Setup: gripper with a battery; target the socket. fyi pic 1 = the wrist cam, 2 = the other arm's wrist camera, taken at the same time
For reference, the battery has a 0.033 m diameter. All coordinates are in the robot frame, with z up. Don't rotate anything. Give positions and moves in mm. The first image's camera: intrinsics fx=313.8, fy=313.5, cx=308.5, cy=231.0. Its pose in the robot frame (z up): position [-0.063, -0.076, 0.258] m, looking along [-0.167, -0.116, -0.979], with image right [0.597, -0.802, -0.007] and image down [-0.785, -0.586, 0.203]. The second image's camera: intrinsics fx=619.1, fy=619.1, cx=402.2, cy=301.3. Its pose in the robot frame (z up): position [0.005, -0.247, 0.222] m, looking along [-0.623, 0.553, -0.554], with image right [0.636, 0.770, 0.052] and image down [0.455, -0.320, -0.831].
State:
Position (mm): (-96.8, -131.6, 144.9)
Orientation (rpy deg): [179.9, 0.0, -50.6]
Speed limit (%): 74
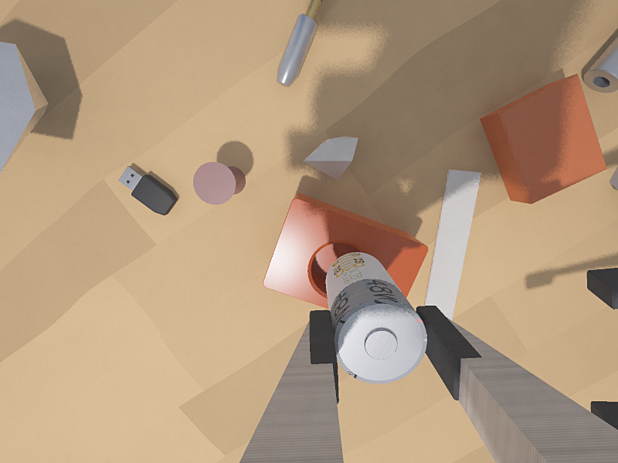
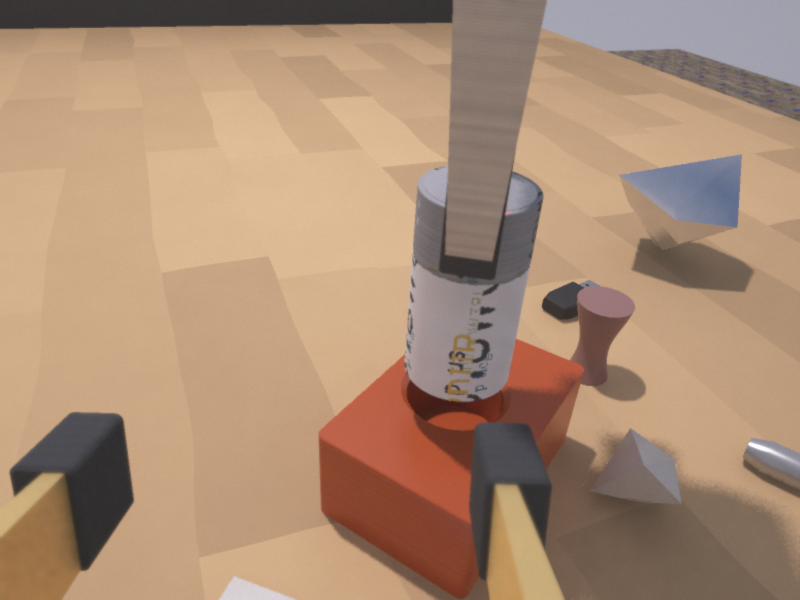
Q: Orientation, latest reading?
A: [179.9, 0.0, -50.6]
